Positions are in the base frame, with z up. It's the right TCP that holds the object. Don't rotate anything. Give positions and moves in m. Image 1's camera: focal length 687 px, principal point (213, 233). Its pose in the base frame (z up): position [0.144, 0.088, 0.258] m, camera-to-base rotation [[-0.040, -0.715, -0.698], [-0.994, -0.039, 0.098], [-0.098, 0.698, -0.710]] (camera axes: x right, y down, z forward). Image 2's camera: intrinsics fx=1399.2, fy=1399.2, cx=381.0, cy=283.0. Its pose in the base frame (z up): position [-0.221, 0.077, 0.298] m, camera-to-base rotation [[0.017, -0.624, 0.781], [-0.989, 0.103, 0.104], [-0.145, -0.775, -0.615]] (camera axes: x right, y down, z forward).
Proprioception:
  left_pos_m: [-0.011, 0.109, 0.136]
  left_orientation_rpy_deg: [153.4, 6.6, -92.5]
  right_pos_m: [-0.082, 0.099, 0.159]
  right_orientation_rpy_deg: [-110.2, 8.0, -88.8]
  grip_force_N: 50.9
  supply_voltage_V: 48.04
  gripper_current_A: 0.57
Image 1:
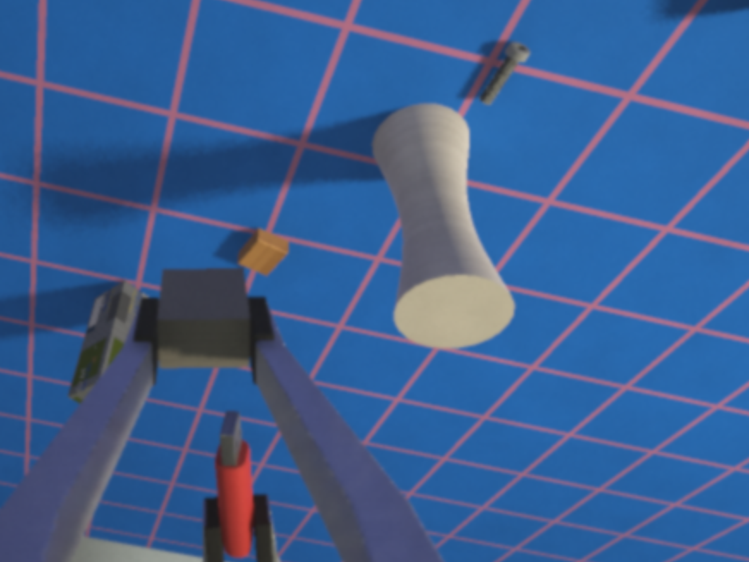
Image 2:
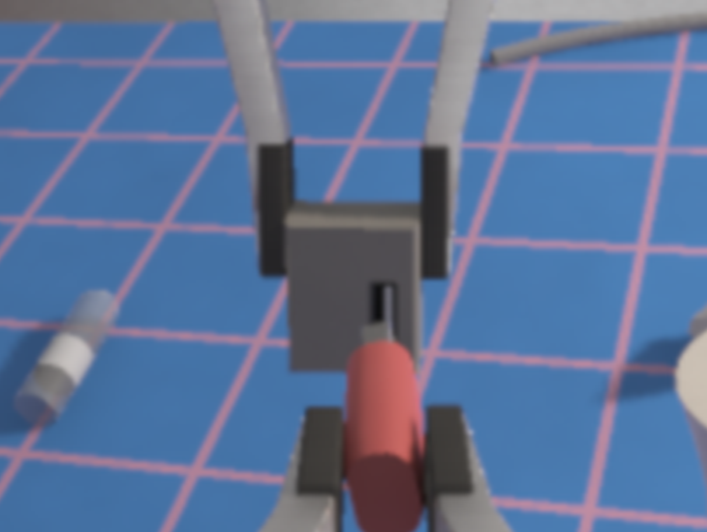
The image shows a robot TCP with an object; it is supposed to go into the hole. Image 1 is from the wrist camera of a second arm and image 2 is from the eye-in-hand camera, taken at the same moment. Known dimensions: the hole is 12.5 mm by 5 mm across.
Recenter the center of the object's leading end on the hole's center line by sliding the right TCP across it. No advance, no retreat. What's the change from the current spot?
[-0.001, 0.002, -0.003]

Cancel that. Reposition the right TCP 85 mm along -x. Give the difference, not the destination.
[-0.085, 0.000, 0.000]
